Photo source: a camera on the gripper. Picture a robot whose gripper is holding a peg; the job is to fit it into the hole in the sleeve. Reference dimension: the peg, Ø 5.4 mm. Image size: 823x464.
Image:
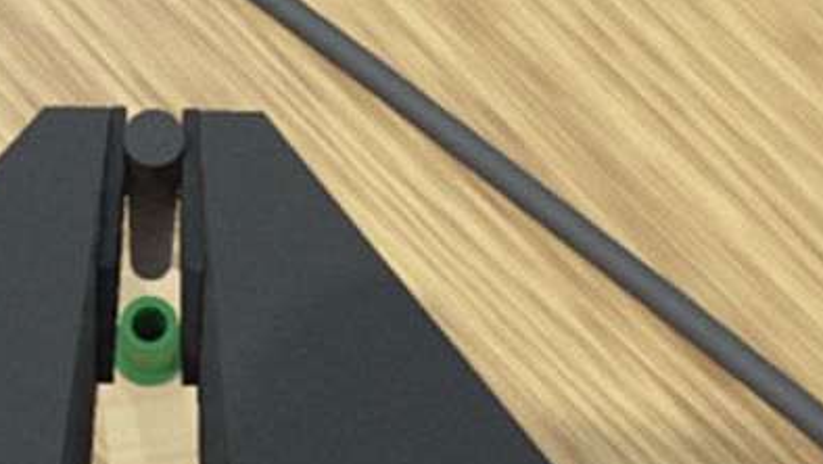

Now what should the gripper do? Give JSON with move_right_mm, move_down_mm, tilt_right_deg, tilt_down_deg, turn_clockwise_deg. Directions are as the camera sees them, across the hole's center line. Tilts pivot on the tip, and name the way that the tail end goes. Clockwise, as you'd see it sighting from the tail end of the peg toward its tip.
{"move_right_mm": 0.0, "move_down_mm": 0.1, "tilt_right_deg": 0, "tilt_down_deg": 0, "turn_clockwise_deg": 0}
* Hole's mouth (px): [149, 324]
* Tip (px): [150, 260]
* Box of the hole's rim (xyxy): [130, 305, 167, 342]
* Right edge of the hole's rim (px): [167, 324]
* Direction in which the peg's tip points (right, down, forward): [-0.02, 0.29, 0.96]

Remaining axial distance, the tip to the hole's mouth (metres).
Can't tell exactly from nearly end-on: about 0.029 to 0.049 m. A look from the side would settle it.
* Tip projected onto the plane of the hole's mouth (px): [149, 323]
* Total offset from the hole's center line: 0.000 m
